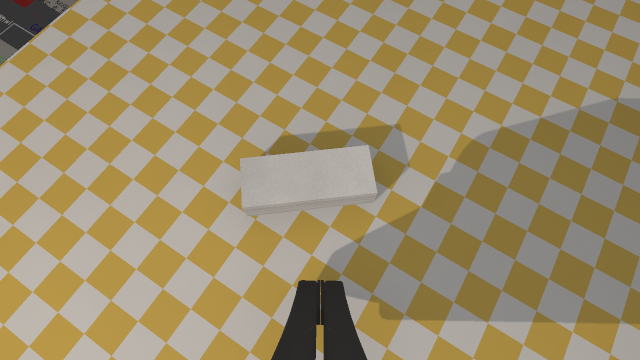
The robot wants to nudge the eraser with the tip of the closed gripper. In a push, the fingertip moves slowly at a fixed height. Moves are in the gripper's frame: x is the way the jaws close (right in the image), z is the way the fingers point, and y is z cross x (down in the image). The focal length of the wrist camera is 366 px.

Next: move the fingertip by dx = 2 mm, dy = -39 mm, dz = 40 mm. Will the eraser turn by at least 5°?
Yes.

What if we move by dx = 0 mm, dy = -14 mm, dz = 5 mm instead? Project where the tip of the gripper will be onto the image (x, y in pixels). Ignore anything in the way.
(321, 249)
